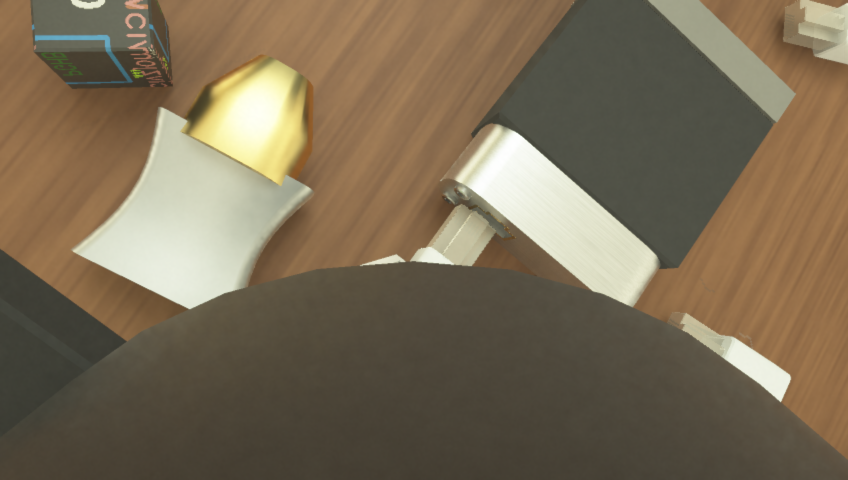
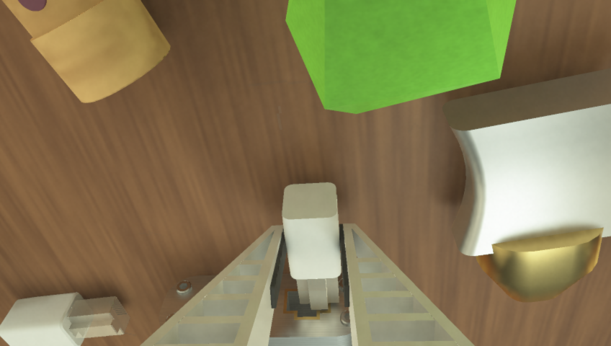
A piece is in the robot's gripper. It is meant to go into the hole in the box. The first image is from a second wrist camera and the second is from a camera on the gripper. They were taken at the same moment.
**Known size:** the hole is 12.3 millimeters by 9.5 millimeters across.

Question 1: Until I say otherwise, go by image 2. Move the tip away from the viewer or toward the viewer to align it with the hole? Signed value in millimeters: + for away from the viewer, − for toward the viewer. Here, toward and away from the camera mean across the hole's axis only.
-0.9
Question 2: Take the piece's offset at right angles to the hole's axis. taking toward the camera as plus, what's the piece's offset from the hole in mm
-0.9 mm
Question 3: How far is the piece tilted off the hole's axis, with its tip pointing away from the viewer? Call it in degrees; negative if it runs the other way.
-0.1
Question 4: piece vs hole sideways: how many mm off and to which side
3.8 mm, right
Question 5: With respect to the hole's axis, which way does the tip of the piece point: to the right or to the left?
Right
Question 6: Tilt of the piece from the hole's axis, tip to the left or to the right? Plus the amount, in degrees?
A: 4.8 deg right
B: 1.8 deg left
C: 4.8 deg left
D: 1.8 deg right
D
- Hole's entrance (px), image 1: [490, 222]
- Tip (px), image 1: [476, 218]
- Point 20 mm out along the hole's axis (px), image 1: [446, 281]
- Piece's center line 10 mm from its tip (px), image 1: [454, 247]
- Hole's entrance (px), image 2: [307, 300]
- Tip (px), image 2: [319, 294]
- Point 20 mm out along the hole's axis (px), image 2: [303, 254]
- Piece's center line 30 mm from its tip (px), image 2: [311, 221]
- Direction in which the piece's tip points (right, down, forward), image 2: [0.08, 0.80, 0.59]
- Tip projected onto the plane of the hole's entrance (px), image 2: [319, 297]
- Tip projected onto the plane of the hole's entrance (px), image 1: [478, 214]
